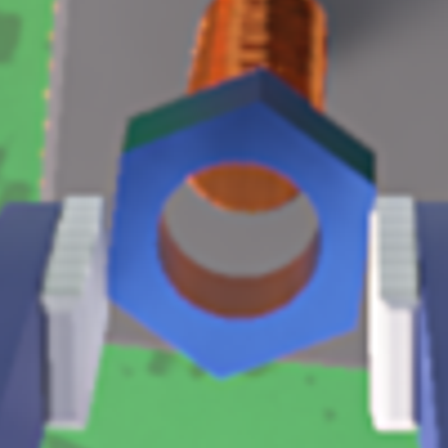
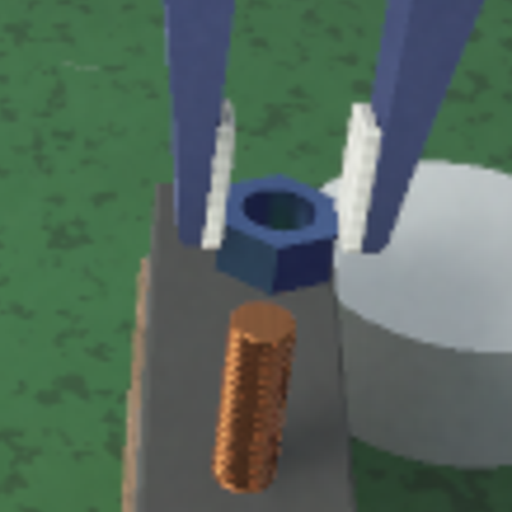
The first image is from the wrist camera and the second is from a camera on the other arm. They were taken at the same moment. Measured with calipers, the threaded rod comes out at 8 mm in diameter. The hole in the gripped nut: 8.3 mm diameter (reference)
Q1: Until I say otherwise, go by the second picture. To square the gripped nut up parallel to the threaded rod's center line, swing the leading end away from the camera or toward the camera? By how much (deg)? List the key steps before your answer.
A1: If it were straight, the gripped nut would be seen about 54° from end-on
It's seen about 55° from end-on
Its rear end leans 55 - 54 = 1° away from the camera, so its leading end points toward the camera
So: 1 degree away
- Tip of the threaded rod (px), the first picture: (249, 148)
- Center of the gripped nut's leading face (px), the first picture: (242, 200)
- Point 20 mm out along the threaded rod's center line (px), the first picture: (233, 267)
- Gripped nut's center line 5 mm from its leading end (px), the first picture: (239, 230)
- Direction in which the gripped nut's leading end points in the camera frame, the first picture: [0.00, -0.31, 0.95]
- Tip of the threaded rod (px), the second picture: (263, 320)
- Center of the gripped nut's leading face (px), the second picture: (272, 258)
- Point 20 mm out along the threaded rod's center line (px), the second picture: (282, 178)
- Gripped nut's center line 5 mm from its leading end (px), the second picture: (277, 222)
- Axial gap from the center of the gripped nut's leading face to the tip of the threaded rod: 9.1 mm
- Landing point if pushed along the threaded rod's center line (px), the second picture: (263, 321)
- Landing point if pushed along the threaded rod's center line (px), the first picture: (249, 149)

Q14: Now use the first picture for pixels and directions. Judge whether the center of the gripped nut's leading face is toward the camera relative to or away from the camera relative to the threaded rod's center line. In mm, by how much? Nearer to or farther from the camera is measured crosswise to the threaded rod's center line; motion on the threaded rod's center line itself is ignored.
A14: 0.1 mm away
